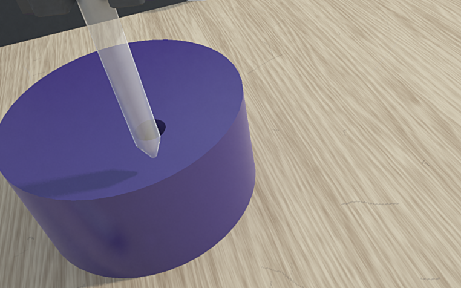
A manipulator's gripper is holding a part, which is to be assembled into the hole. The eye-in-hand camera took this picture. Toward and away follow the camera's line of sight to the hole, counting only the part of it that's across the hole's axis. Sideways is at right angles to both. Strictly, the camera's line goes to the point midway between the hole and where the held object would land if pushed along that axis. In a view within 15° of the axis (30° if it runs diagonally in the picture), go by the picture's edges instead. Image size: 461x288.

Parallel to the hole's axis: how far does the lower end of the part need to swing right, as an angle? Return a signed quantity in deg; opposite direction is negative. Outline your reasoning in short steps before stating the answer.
Lower end at (153, 155)
50 mm back along its center line: (102, 20)
If it were straight, that would be at (103, 19)
The difference has a component of 0.8 px left
At about 4.1 px/mm, that's 0.8 / 4.1 = 0.2 mm
Its tail end leans asin(0.2 / 50) = 0° that way
Answer: 0
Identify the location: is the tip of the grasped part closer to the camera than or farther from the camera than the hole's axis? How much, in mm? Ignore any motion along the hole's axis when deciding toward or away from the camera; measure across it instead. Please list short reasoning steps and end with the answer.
Lower end at (153, 155), hole at (150, 129)
Gap along the axis ≈ 6.8 mm
Pushed straight in, it lands at (158, 169)
Its miss has a component of 40.3 px closer to the camera
Scale that way ≈ 1.84 px/mm
Offset = 40.3 / 1.84 = 21.9 mm
Answer: closer, 21.9 mm
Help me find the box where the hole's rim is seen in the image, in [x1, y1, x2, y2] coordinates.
[134, 119, 165, 140]
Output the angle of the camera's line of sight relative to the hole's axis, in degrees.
51°
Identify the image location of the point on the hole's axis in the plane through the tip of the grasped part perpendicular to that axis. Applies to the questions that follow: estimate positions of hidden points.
(145, 116)
